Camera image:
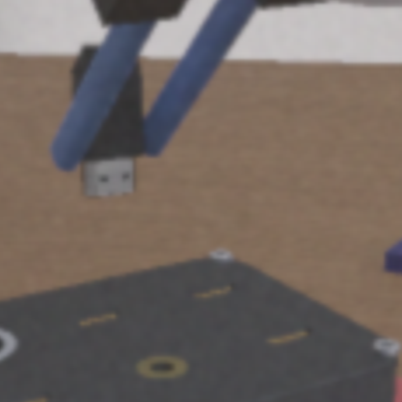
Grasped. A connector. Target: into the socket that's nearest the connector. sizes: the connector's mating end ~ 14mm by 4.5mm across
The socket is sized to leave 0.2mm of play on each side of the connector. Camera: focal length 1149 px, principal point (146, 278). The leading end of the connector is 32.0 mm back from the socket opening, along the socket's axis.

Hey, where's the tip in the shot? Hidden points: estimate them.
(111, 193)

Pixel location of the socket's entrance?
(96, 317)

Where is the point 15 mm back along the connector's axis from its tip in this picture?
(109, 133)

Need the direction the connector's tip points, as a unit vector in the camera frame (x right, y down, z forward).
[0.03, 0.97, 0.26]

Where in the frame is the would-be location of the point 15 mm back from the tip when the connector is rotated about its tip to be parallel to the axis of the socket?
(108, 134)

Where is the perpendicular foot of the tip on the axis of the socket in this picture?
(90, 197)

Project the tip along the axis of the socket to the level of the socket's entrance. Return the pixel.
(116, 312)

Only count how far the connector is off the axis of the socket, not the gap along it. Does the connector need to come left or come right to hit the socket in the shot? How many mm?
Left, 5.1 mm

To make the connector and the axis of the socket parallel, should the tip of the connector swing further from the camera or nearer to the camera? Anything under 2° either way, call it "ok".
Further

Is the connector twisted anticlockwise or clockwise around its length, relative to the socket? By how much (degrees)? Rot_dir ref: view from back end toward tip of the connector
Hard to tell from this view: probably between 13.0° clockwise and 16.0° anticlockwise. A closer look or another angle would help.

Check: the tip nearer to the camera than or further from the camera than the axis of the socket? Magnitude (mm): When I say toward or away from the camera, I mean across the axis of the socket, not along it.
Unclear from this view: somewhere between 2.0 mm nearer and 9.0 mm further. I'd look again from closer, or from another side.
